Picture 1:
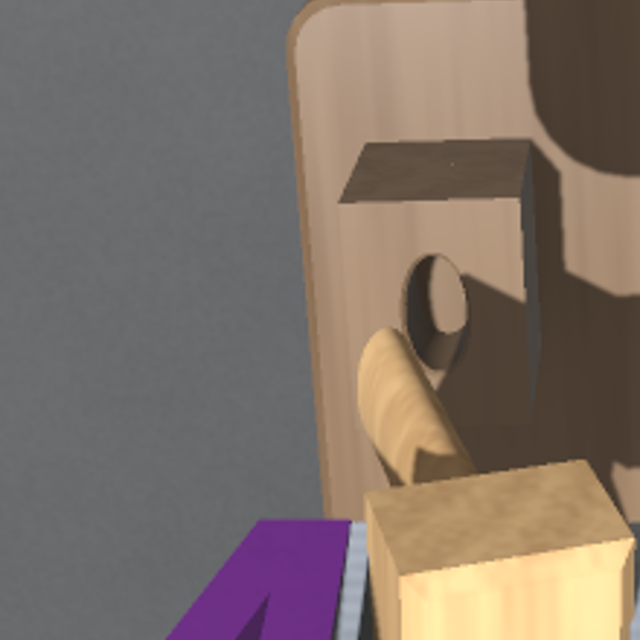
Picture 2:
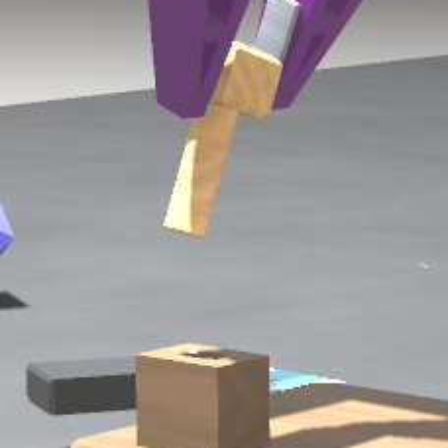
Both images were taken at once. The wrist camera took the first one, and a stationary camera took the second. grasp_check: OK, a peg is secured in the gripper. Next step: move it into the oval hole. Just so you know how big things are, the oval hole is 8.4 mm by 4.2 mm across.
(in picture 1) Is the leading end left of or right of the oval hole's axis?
left
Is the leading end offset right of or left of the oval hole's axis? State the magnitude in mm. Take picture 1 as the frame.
left, 2 mm
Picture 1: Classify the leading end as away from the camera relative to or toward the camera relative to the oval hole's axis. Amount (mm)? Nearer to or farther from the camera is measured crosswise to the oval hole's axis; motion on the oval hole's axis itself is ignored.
toward, 2 mm
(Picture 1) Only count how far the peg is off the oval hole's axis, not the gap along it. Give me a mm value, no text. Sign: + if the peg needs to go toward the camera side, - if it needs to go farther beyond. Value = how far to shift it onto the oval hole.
-2
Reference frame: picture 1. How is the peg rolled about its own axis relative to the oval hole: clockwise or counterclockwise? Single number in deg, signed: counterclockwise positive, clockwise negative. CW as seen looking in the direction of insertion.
-2
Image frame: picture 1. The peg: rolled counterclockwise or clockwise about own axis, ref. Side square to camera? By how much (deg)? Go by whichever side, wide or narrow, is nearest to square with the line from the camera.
clockwise, 21 deg
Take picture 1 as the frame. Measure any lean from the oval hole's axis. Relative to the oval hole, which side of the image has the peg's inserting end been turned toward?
Left
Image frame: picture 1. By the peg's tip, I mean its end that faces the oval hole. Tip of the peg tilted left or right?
Left
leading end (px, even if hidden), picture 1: (386,385)
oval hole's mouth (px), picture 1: (436,315)
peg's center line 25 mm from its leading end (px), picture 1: (496,610)
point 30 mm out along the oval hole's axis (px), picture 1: (383,513)
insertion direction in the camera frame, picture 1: [0.00, -0.28, 0.96]
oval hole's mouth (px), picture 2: (202,354)
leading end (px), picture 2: (183,233)
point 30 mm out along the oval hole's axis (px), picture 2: (201,163)
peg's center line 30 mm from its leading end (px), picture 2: (234,47)
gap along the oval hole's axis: 19 mm
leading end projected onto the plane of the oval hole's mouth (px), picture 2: (184,353)
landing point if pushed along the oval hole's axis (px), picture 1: (419,276)
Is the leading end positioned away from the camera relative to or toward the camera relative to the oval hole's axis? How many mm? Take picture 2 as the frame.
away, 1 mm
